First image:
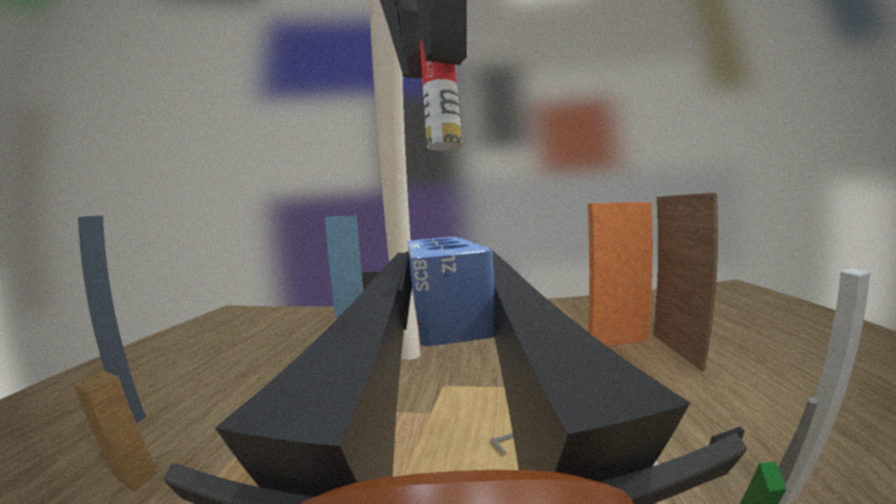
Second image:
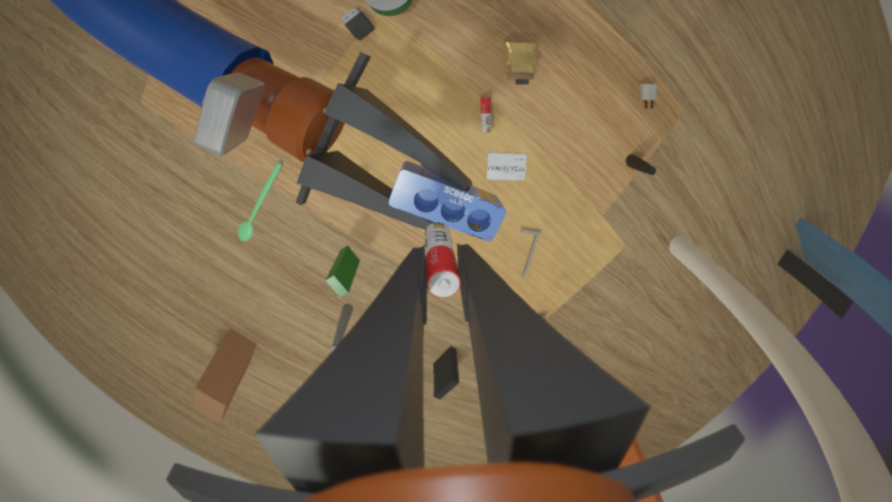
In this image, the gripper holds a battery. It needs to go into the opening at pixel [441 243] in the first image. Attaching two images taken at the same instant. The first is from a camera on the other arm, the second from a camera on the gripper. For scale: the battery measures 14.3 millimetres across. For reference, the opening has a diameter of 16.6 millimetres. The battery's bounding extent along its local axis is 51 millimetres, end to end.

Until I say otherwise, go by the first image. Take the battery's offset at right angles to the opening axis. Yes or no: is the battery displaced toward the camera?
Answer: Yes
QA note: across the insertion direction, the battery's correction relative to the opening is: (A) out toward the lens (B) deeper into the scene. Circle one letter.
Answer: B
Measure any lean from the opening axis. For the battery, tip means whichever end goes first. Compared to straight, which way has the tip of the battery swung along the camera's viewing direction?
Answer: Toward the camera
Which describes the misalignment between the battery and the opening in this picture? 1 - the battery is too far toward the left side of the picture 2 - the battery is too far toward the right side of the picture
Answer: 2
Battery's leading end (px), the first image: [444, 146]
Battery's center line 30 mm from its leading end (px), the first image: [439, 80]
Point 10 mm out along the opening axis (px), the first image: [439, 220]
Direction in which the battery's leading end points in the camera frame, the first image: [0.07, 1.00, 0.07]
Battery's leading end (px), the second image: [437, 233]
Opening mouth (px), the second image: [453, 210]
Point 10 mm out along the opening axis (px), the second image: [454, 216]
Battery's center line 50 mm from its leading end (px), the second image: [443, 284]
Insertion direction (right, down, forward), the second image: [-0.04, -0.45, 0.89]
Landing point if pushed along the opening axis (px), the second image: [436, 209]
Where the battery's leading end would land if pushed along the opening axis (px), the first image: [452, 244]
